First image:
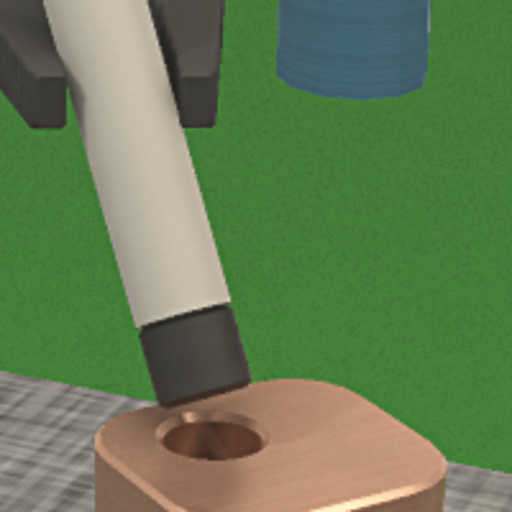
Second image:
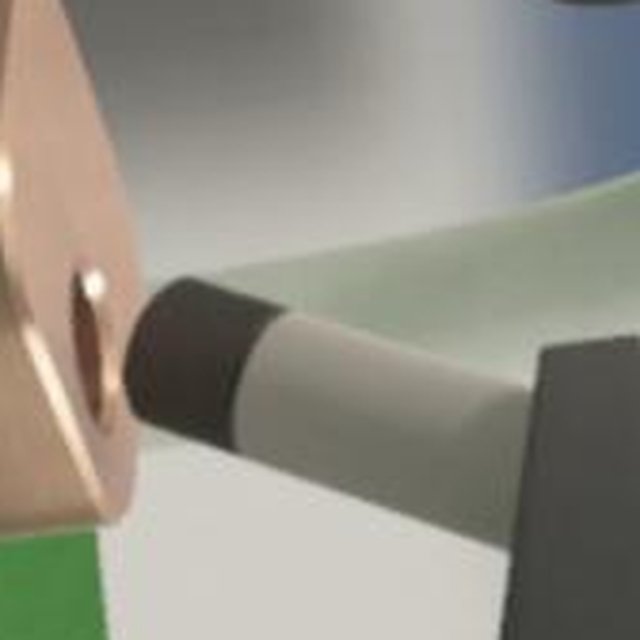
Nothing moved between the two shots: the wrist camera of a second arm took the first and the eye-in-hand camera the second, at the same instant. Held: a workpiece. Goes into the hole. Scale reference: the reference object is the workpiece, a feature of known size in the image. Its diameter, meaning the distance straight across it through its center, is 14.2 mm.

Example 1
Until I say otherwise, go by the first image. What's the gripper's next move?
Tilt the workpiece's tail end 17° right and 25° towards the camera, pivoting on its leading end. Shift the workpiece 1.0 mm right. Then push it straight in.

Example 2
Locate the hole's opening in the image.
(213,435)

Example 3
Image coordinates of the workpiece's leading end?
(207,398)

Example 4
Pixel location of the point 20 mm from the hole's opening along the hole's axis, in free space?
(216,307)

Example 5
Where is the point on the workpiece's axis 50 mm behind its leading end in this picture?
(111,58)

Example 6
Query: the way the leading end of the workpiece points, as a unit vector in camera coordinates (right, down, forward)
[0.27, 0.96, 0.09]

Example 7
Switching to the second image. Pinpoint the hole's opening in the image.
(95,345)

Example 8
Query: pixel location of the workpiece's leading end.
(160,347)

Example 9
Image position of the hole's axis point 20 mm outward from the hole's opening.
(310,316)

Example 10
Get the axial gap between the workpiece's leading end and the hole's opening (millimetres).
5.9 mm

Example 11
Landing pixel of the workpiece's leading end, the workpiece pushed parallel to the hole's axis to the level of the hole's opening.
(97,356)

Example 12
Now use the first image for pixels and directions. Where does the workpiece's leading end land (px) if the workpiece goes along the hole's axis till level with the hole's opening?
(206,435)

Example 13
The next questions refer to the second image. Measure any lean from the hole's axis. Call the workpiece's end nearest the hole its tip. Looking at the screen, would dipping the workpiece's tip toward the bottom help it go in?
Yes
